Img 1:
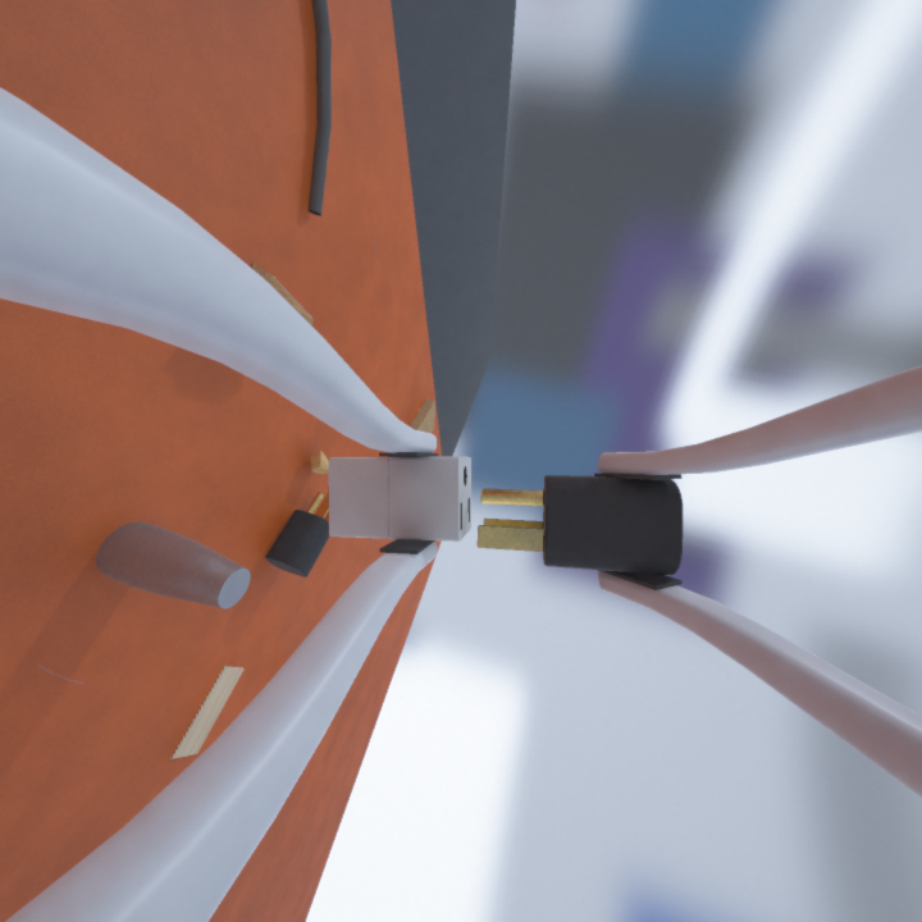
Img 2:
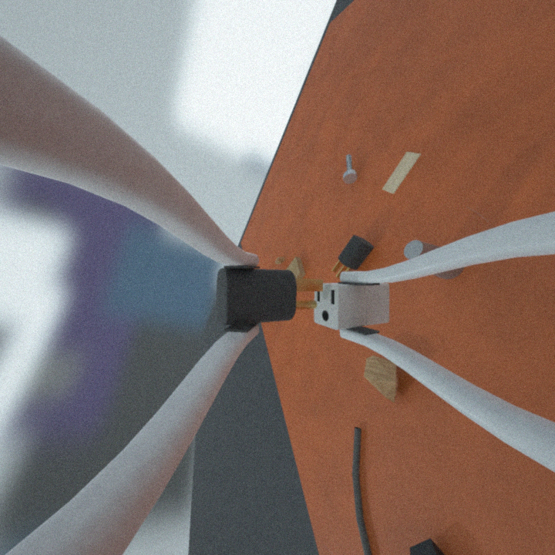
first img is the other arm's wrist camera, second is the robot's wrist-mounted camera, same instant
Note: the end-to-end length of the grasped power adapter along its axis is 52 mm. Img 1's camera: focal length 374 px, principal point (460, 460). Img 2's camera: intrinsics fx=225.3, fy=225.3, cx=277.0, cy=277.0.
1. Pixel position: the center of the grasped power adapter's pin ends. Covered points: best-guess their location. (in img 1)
(480, 515)
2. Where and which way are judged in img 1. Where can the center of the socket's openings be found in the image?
(465, 495)
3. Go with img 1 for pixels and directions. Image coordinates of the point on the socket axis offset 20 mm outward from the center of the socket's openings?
(533, 496)
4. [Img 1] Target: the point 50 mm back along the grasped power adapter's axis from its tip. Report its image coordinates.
(658, 524)
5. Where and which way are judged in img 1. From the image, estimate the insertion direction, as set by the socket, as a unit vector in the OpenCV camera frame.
[-0.98, 0.00, 0.19]
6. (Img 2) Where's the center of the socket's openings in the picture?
(325, 305)
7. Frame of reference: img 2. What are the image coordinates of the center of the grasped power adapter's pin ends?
(315, 293)
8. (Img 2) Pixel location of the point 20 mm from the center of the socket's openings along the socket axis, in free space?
(294, 307)
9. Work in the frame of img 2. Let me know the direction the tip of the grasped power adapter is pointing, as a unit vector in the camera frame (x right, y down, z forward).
[0.90, 0.01, 0.44]
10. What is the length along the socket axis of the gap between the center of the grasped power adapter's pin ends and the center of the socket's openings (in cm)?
0.42 cm
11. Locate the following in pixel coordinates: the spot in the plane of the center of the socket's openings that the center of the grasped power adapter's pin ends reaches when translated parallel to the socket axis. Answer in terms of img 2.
(321, 293)
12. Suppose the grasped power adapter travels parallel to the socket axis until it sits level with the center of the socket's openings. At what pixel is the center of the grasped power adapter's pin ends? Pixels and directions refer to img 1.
(467, 515)
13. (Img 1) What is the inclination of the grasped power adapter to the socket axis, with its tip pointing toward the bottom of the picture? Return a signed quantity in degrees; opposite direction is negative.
-1
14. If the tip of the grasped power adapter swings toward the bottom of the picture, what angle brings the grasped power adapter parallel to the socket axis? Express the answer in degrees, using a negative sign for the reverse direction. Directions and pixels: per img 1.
1
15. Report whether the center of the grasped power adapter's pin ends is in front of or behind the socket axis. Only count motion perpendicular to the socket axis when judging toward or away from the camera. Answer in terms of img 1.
Behind
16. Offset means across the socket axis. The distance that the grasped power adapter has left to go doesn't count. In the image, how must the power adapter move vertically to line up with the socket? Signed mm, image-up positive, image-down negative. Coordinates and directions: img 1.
+5.7 mm
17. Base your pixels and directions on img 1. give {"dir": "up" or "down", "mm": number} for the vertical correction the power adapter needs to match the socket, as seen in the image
{"dir": "up", "mm": 5.7}
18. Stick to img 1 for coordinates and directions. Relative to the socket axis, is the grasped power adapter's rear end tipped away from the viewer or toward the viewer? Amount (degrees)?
0°
